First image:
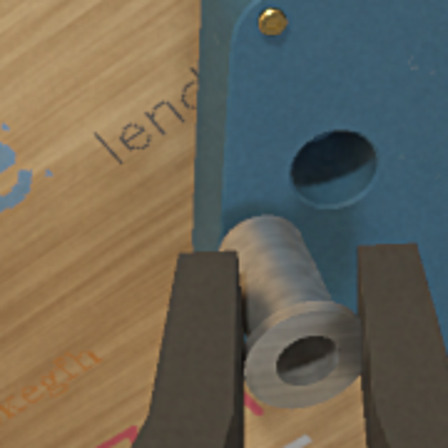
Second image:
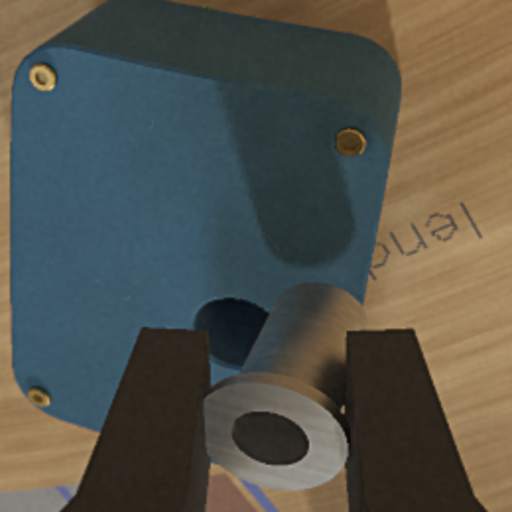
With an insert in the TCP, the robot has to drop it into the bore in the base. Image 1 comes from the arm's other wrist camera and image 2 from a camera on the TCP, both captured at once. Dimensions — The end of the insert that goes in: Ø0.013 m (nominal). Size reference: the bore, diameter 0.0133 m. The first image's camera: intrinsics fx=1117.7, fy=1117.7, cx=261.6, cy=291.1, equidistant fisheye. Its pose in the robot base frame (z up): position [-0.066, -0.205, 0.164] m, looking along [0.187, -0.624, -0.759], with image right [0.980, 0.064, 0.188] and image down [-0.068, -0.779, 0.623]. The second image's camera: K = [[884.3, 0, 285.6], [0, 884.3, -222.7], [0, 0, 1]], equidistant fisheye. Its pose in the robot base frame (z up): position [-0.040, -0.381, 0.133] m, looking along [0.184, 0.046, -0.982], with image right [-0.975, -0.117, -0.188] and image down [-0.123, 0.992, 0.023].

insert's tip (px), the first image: (260, 251)
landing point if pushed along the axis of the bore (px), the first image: (253, 229)
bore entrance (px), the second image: (236, 334)
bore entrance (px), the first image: (335, 170)
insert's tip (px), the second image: (320, 320)

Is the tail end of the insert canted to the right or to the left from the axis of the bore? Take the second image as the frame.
left
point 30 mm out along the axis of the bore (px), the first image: (390, 294)

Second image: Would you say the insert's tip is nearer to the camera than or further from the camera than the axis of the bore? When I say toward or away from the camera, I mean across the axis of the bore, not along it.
nearer
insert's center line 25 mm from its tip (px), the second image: (269, 439)
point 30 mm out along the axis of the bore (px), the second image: (177, 470)
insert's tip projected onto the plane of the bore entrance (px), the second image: (326, 298)
